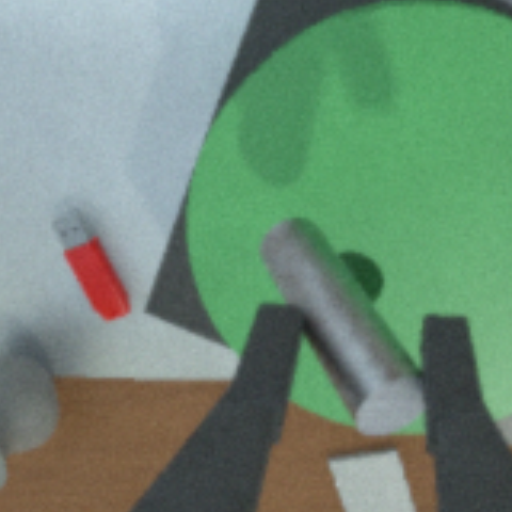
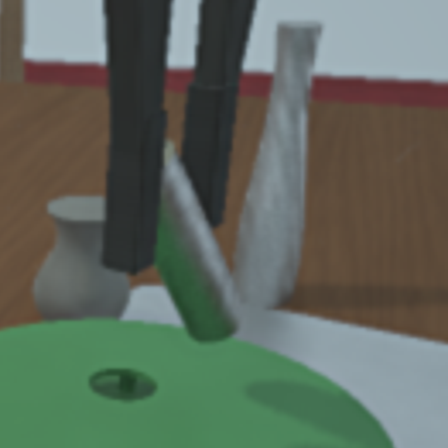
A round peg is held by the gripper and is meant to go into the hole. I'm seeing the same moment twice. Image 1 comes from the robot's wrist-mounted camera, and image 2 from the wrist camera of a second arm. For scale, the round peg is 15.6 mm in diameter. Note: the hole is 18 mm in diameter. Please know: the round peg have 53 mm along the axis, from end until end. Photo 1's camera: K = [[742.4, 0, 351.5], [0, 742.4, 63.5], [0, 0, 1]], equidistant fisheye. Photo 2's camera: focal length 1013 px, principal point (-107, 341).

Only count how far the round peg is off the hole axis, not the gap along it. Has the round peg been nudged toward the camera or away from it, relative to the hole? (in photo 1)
Toward it
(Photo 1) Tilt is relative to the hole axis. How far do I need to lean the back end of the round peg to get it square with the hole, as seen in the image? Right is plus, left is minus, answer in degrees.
-29°
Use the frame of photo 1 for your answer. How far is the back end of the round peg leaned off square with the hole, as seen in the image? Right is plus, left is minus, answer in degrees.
29°
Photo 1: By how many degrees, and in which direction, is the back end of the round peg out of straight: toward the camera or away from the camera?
10°, away from the camera
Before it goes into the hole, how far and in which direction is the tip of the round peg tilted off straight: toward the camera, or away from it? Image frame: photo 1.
10° toward the camera
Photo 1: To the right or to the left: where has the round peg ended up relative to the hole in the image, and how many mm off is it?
To the left, 16.1 mm
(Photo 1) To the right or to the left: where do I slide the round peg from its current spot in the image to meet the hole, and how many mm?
To the right, 16.1 mm
